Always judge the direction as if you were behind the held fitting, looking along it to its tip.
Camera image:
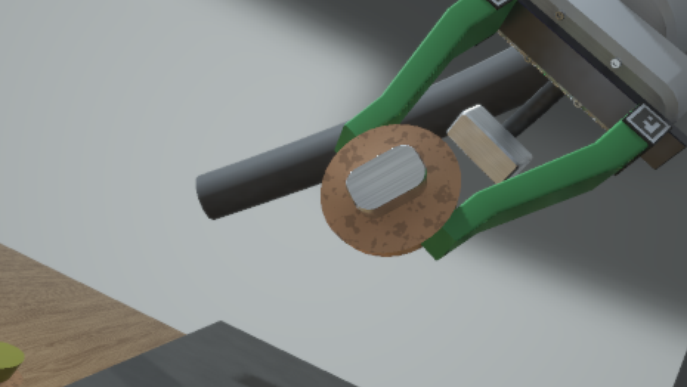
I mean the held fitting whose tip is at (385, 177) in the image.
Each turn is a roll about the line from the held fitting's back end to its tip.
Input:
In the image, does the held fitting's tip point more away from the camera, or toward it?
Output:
Toward

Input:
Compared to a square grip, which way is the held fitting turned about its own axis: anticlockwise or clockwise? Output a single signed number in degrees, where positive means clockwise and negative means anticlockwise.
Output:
-13

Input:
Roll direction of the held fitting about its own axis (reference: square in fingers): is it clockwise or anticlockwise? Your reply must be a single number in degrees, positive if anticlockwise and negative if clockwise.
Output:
13
